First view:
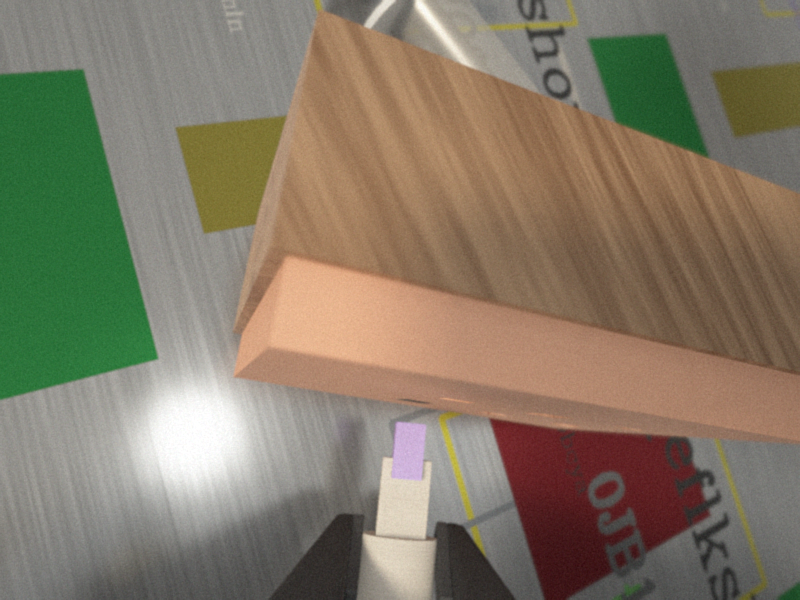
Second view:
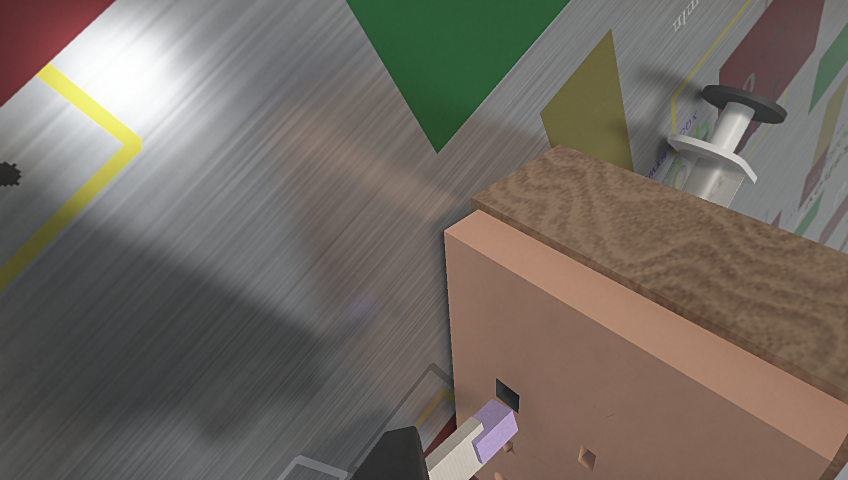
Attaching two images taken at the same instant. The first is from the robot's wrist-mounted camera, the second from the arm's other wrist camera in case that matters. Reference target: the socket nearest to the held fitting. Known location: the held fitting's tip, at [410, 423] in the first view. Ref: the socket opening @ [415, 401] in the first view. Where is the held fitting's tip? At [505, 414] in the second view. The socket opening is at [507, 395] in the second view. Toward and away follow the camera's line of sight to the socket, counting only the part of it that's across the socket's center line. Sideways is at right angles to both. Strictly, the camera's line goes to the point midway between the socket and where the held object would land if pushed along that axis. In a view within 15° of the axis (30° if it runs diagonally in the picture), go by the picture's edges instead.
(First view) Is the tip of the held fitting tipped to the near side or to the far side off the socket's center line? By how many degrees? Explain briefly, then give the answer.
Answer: If it were straight, the held fitting would be seen about 89° from end-on
It's seen about 90° from end-on
Its tail end leans 90 - 89 = 1° to the far side, so its tip points to the near side
=> near side, 1 degree
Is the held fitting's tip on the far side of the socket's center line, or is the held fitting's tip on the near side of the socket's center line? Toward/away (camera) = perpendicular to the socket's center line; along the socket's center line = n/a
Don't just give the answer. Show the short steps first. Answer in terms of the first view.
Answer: The first view: tip at [410, 423], socket at [415, 401]
The second view: tip at [505, 414], socket at [507, 395]
Let g be the gap along the axis, d the offset away from the first view's camera, and s the offset to the right in the first view
s ≈ -0.3 mm
In the first view it looks 3.7 mm out along the axis: 1.0 g + 0.06 d = 3.7
In the second view it looks 2.0 mm across the axis (down is positive): -0.7 d + 0.72 s = 2.0
Solving: g = 3.9 mm, d = -3.2 mm
=> near side
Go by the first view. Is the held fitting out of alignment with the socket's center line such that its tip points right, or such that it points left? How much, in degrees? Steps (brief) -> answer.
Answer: Tip at [410, 423]
20 mm back along its center line: [398, 550]
If it were straight, that would be at [393, 550]
The difference has a component of 4.8 px right
At about 6.28 px/mm, that's 4.8 / 6.28 = 0.8 mm
Its tail end leans asin(0.8 / 20) = 2° that way, so its tip points left
=> left, 2 degrees
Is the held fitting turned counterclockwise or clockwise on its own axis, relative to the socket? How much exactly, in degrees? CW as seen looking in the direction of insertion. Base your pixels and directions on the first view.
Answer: counterclockwise, 16 degrees
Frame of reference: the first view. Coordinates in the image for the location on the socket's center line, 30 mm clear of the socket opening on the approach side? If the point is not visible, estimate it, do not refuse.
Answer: [391, 587]
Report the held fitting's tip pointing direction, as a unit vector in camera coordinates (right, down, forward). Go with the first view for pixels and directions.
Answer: [0.10, -0.97, 0.22]
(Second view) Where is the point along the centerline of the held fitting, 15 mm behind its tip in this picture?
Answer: [442, 473]
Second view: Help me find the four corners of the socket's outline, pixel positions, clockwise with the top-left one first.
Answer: [496, 377], [519, 395], [518, 414], [495, 396]
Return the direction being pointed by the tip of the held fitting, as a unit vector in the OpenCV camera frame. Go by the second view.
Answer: [0.74, -0.49, 0.46]
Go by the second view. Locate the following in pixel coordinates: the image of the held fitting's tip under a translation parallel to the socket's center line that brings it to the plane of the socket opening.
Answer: [520, 400]
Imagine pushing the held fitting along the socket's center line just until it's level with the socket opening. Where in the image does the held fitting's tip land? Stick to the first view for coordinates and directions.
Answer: [413, 399]
